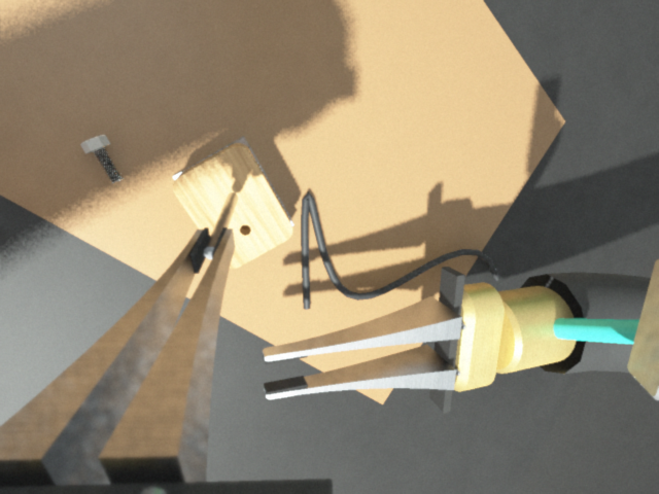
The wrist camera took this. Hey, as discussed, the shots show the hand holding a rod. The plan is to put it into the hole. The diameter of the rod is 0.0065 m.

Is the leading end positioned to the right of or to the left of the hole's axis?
left
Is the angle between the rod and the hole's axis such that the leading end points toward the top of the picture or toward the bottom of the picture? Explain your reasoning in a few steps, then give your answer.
Leading end at (232, 197)
50 mm back along its center line: (217, 237)
If it were straight, that would be at (230, 219)
The difference has a component of 17.3 px toward the bottom of the picture
At about 2.02 px/mm, that's 17.3 / 2.02 = 8.6 mm
Its tail end leans asin(8.6 / 50) = 10° that way, so its leading end points toward the top of the picture
=> up
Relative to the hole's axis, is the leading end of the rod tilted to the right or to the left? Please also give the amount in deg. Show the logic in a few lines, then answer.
Leading end at (232, 197)
50 mm back along its center line: (217, 237)
If it were straight, that would be at (230, 219)
The difference has a component of 14.6 px to the left
At about 2.17 px/mm, that's 14.6 / 2.17 = 6.7 mm
Its tail end leans asin(6.7 / 50) = 8° that way, so its leading end points to the right
=> right, 8°
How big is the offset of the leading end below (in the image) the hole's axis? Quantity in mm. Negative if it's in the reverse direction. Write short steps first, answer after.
Leading end at (232, 197), hole at (245, 230)
Gap along the axis ≈ 10.5 mm
Pushed straight in, it lands at (233, 194)
Its miss has a component of 36.6 px toward the top of the picture
Scale that way ≈ 1.57 px/mm
Offset = 36.6 / 1.57 = 23.3 mm
=> -23.3
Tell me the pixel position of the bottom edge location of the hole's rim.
(245, 235)
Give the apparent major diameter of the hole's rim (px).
12 px
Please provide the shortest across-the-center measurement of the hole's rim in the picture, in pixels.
11 px
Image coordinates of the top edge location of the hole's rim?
(245, 224)
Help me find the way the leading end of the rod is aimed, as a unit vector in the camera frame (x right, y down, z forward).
[-0.06, -0.48, 0.87]
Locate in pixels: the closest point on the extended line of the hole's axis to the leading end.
(245, 235)
